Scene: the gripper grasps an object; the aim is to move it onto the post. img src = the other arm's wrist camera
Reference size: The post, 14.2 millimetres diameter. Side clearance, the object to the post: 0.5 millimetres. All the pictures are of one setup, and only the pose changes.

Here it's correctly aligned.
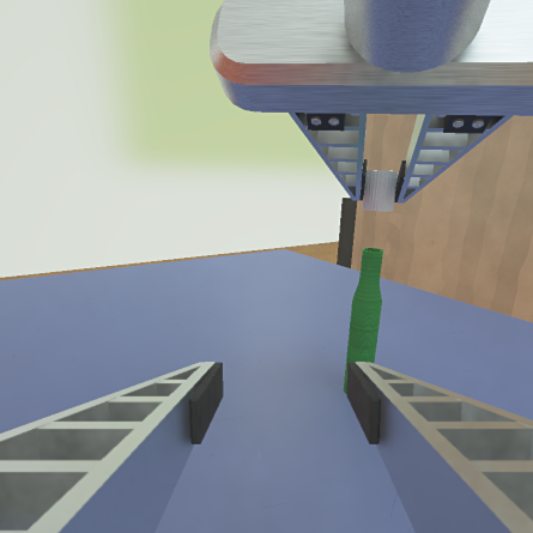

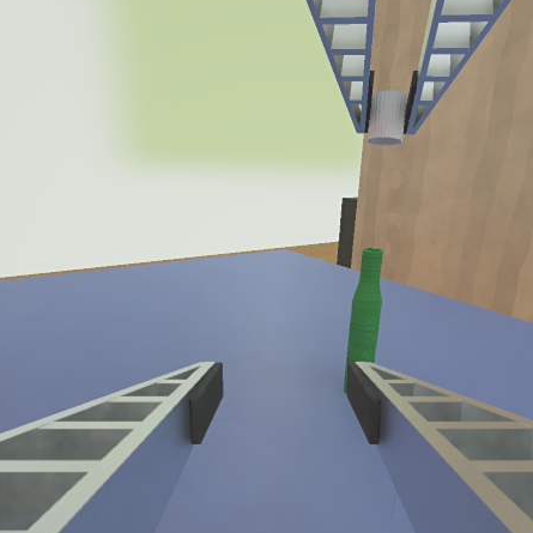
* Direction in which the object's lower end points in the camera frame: [-0.07, 0.97, 0.21]

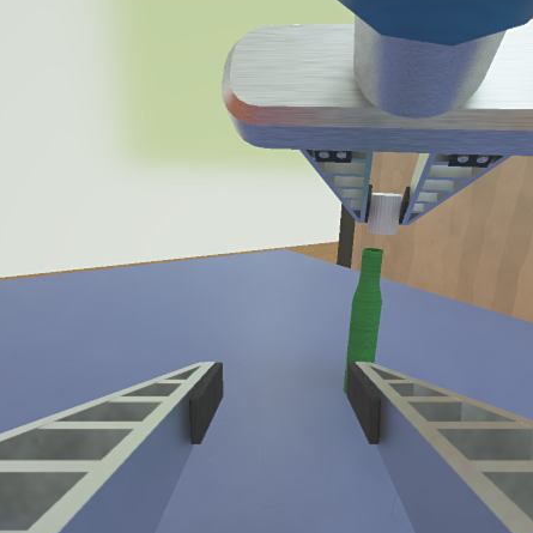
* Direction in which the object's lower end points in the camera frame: [-0.03, 0.92, 0.39]

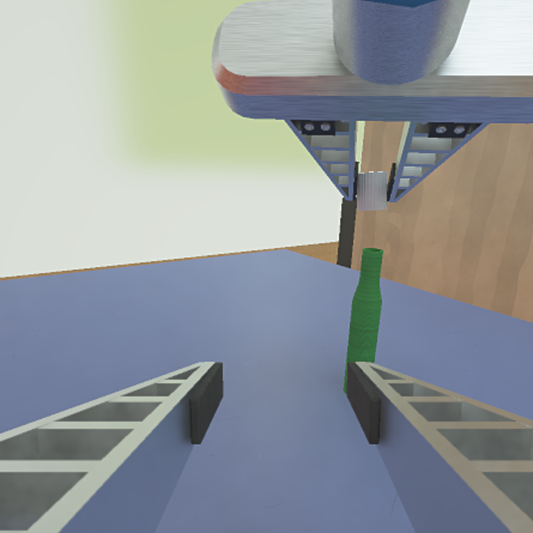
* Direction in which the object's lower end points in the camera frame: [0.06, 0.93, 0.36]

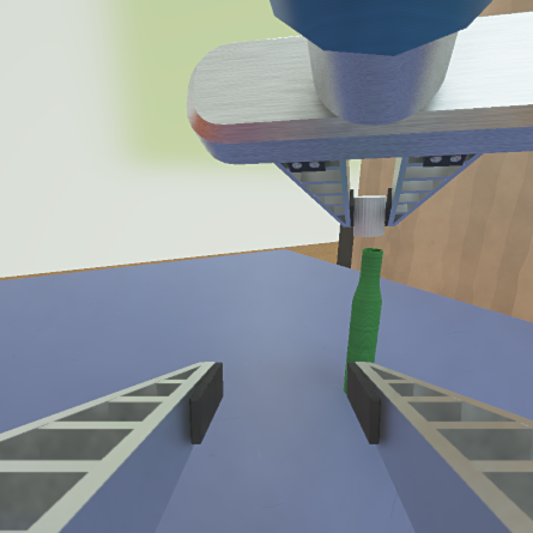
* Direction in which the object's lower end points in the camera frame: [0.04, 0.93, 0.36]
